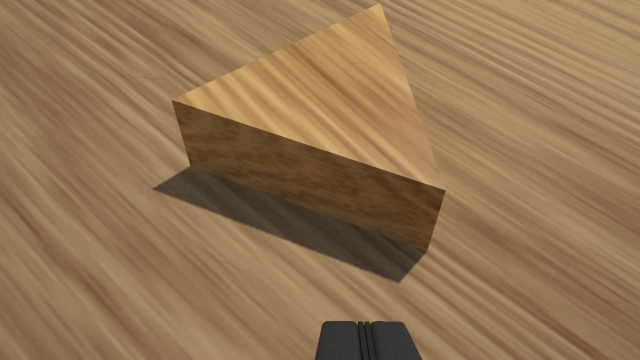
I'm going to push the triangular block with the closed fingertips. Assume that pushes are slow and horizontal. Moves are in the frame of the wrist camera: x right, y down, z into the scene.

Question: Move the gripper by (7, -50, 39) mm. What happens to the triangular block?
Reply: It slides, and turns counterclockwise by about 35° (seen from above).

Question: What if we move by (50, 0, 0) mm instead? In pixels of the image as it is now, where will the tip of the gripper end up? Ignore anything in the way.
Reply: (578, 353)
